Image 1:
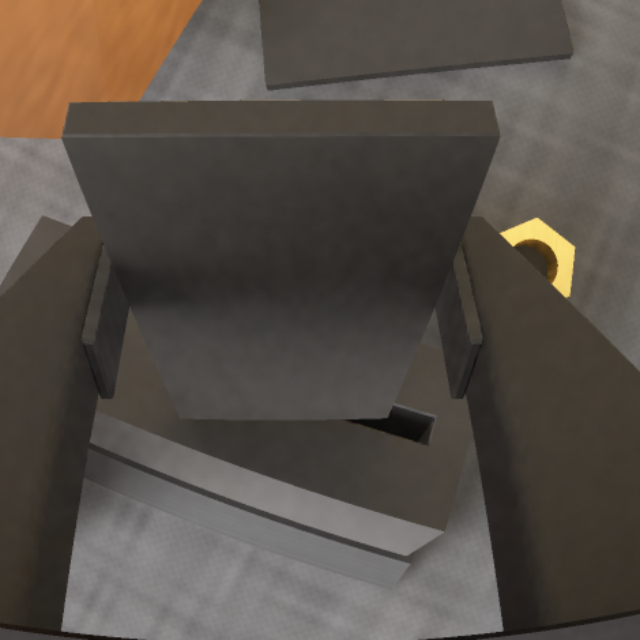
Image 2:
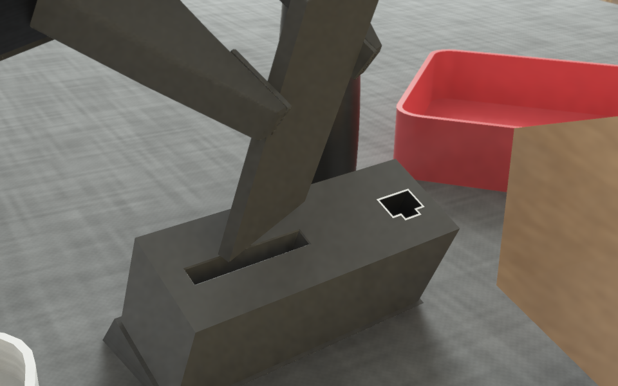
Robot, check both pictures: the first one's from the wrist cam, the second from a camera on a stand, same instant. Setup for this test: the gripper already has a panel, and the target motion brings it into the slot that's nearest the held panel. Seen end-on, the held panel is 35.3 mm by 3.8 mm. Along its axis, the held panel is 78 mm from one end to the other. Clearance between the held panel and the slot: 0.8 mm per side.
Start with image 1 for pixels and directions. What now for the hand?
Twist the panel 19.7° clockwise, as seen from its tail end. Move the panel 8.0 mm right and 4.3 mm to the far side. Then slide it straight in.
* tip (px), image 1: (283, 410)
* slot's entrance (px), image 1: (332, 400)
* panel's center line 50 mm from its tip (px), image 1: (282, 279)
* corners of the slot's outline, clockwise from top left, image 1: (239, 354), (435, 417), (427, 444), (229, 379)
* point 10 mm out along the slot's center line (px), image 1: (337, 381)
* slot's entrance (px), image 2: (249, 255)
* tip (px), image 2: (263, 226)
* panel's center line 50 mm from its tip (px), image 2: (311, 81)
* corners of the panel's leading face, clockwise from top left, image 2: (217, 254), (294, 194), (304, 201), (228, 262)
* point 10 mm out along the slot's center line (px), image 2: (257, 231)
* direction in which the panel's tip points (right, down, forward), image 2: [-0.27, 0.71, 0.65]
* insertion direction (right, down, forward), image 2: [-0.26, 0.69, 0.67]
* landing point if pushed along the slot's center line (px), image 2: (261, 233)
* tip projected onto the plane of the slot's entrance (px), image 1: (283, 415)
